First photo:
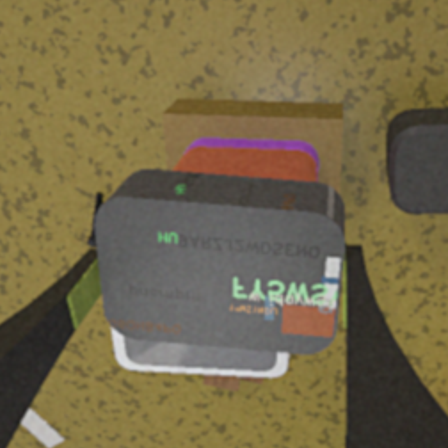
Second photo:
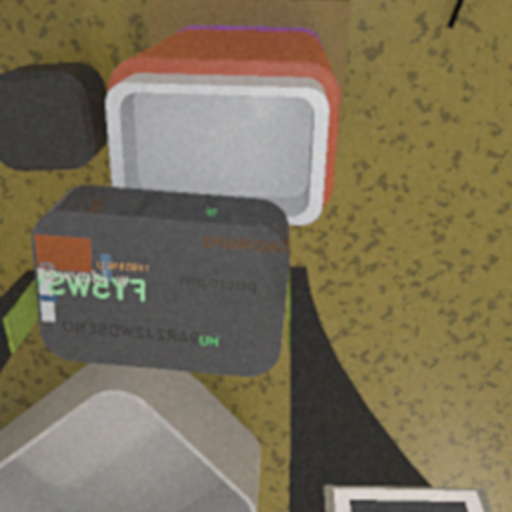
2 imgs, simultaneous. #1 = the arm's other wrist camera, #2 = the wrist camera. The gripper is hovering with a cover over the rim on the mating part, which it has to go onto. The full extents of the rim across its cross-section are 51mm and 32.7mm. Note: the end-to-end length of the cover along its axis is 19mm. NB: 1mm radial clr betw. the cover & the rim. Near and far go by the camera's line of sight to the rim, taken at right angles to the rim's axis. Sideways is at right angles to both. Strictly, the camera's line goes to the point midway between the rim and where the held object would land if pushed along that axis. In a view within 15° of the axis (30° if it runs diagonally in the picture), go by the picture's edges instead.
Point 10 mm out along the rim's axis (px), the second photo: [211, 169]

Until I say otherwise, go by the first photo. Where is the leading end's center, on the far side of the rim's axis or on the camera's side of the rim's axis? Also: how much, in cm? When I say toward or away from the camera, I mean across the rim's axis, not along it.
Camera's side, 3.01 cm

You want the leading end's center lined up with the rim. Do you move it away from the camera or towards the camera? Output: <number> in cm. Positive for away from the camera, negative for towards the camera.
+3.01
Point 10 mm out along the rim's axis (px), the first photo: [190, 349]
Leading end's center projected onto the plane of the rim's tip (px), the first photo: [233, 242]
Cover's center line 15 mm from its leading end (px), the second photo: [162, 290]
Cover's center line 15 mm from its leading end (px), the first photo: [222, 272]

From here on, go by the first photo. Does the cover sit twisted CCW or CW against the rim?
It sits twisted 3° CW.

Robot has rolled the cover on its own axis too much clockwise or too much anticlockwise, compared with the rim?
clockwise
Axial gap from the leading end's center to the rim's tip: 0.08 cm

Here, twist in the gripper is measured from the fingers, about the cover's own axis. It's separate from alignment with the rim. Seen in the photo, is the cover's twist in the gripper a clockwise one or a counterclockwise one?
It's a clockwise twist.
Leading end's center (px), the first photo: [232, 244]
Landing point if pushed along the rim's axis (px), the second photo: [174, 262]
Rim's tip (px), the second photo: [216, 156]
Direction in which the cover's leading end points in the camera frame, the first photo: [0.07, -0.45, 0.89]
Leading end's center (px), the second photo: [173, 263]
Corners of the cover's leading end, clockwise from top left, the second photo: [57, 181], [292, 200], [279, 338], [67, 319]

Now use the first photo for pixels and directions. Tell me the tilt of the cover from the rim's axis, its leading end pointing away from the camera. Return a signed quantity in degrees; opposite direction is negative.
0
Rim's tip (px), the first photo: [198, 328]

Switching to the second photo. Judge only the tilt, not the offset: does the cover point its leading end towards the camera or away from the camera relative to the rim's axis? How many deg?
0 degrees
